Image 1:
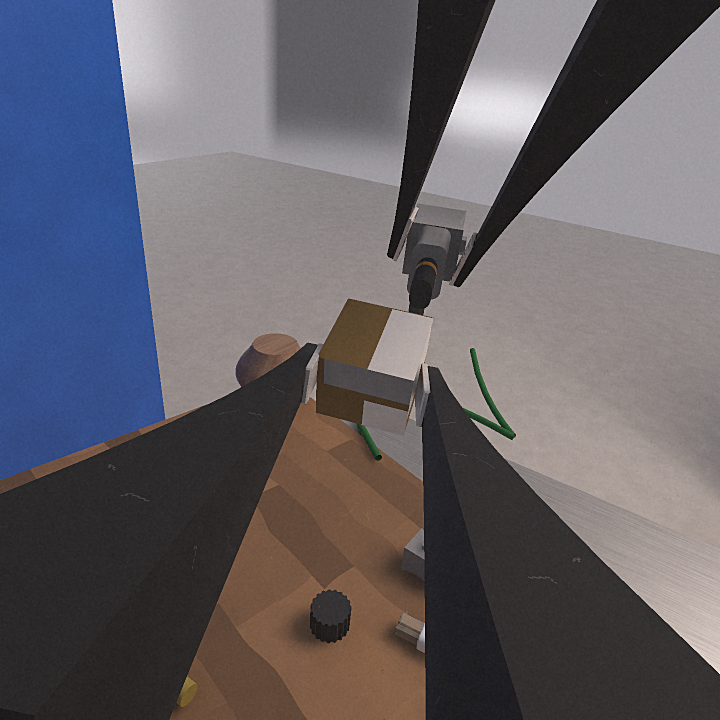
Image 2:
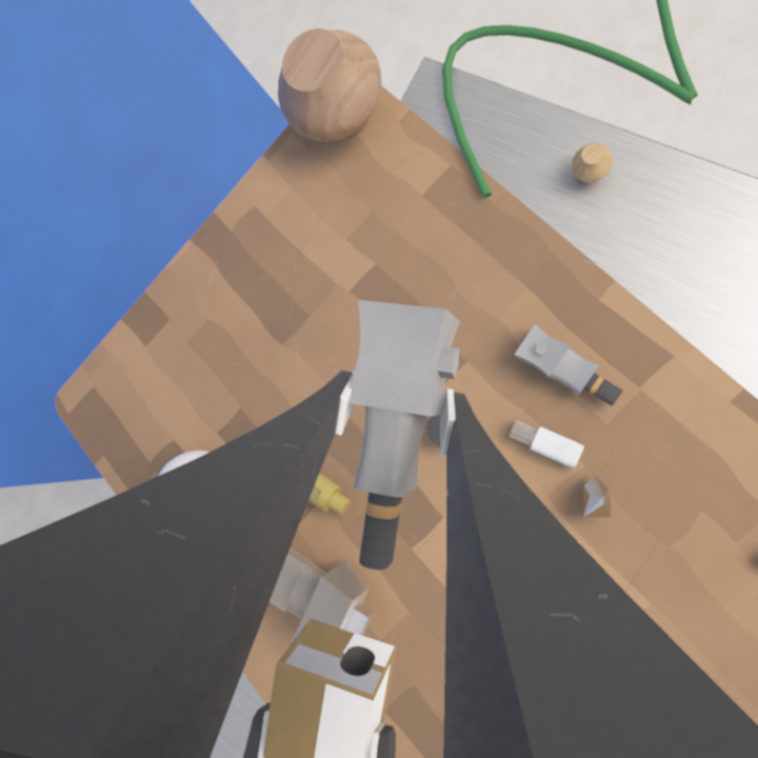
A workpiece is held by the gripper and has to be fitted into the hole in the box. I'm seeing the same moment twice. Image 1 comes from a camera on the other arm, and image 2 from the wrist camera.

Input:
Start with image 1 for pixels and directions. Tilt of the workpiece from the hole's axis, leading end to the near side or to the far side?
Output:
near side

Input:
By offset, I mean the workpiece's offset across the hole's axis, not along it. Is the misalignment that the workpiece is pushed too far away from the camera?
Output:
Yes

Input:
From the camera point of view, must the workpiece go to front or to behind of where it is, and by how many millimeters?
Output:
To front, 2 mm

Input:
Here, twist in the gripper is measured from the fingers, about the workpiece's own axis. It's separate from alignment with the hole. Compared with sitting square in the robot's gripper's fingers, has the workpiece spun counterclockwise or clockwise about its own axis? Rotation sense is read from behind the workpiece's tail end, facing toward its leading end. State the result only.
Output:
clockwise

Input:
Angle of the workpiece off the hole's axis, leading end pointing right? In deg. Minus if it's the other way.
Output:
2

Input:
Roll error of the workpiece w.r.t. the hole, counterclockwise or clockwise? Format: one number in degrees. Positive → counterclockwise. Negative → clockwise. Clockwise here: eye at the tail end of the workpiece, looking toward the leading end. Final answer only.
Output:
-1
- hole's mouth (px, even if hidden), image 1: (403, 337)
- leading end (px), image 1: (420, 294)
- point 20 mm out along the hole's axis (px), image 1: (416, 302)
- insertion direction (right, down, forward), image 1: [-0.28, 0.63, -0.73]
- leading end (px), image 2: (376, 562)
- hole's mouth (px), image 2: (357, 660)
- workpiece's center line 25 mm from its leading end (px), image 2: (389, 466)
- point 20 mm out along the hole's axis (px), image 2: (369, 591)
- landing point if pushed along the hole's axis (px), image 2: (360, 656)
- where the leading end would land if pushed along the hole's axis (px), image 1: (403, 342)

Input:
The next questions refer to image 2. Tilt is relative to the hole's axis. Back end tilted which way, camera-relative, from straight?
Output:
Away from the camera.

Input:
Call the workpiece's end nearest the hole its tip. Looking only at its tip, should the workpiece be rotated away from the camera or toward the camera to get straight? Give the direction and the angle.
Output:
Away from the camera, 9°
